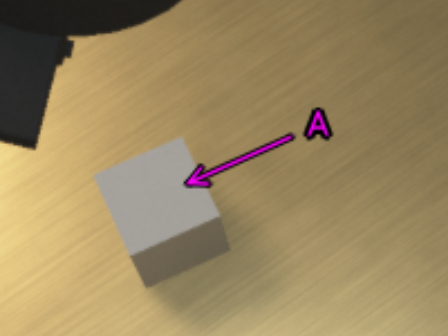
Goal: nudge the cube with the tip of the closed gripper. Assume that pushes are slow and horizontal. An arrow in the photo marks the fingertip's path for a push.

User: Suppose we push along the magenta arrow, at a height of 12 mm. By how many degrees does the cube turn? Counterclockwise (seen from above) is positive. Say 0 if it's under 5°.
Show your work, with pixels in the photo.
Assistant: The push goes from [291, 136] to [188, 182].
In the photo, it goes mostly left.
The center of mass is at [163, 213]. Projected to the push's height, it's at [165, 217].
The push's line passes above the center of mass.
Pushing left, above the center of mass, turns it counterclockwise.
Answer: 12
